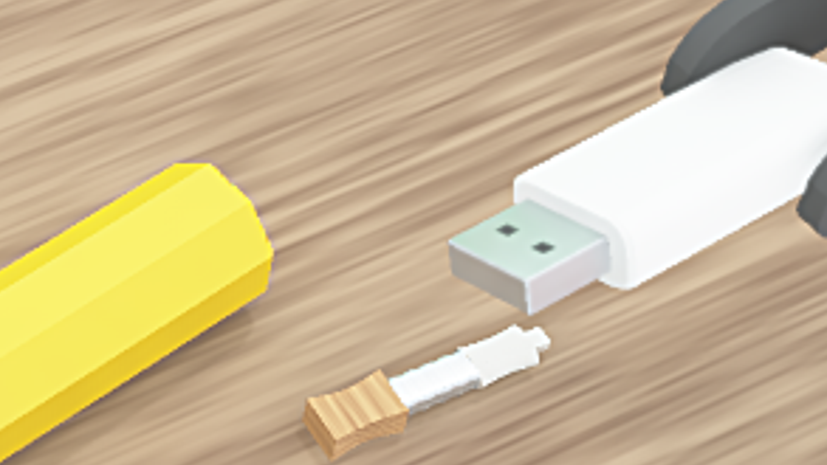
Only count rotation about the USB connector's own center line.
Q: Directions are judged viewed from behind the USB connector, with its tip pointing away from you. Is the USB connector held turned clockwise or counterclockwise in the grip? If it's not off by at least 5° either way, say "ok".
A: Clockwise
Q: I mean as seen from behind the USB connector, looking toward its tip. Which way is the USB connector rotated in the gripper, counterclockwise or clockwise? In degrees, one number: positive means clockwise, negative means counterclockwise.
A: 25
